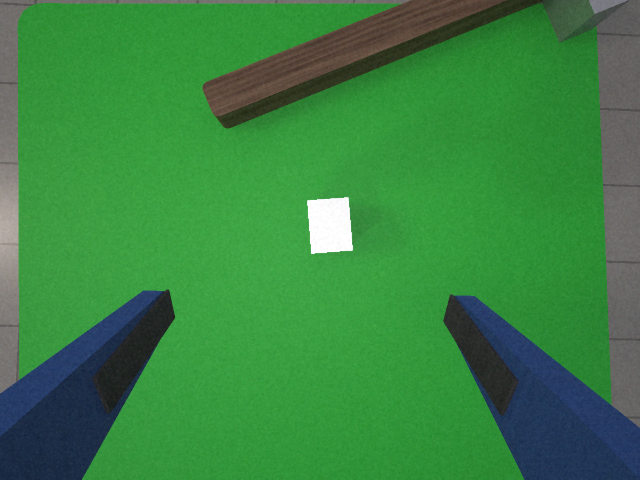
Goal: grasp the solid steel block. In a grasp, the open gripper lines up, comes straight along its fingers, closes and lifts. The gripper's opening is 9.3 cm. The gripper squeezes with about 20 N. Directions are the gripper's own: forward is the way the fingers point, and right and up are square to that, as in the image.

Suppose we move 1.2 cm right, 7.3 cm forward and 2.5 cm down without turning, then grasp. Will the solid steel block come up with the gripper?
No.

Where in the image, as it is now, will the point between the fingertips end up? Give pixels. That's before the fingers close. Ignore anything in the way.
(331, 266)

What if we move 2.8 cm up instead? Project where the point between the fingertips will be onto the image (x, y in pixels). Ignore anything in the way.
(311, 229)

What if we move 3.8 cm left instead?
(196, 304)

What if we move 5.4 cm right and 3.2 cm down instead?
(447, 374)

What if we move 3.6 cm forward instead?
(312, 257)
